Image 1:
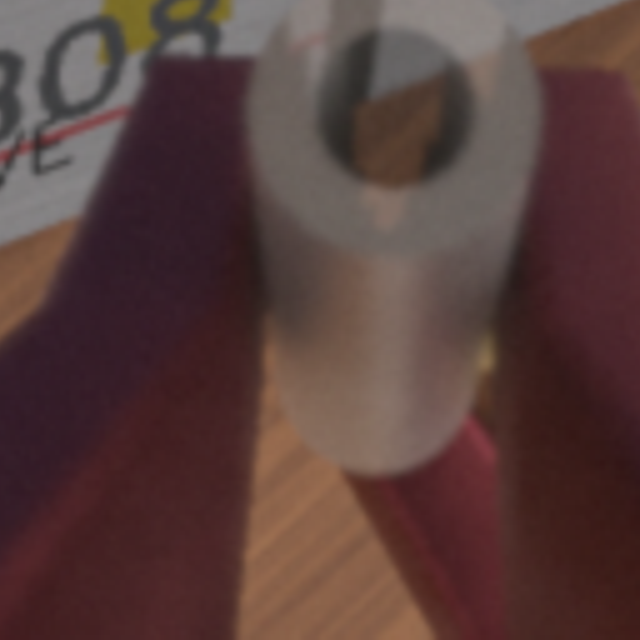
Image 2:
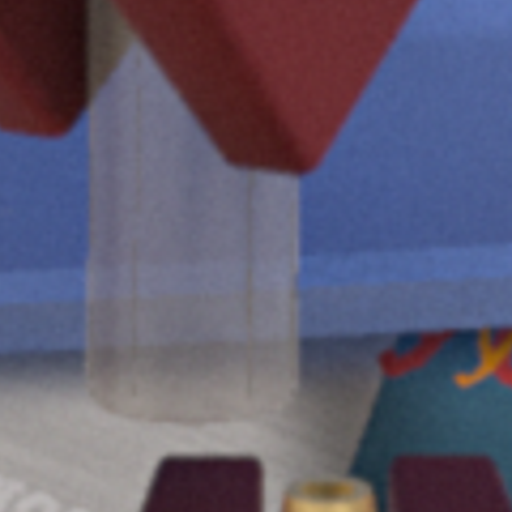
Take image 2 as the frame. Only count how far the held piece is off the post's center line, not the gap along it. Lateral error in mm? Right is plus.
-7 mm
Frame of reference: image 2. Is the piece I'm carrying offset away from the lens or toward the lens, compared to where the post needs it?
It's offset away from the lens.
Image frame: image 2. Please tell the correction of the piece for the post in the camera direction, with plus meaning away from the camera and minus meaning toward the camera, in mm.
-3 mm
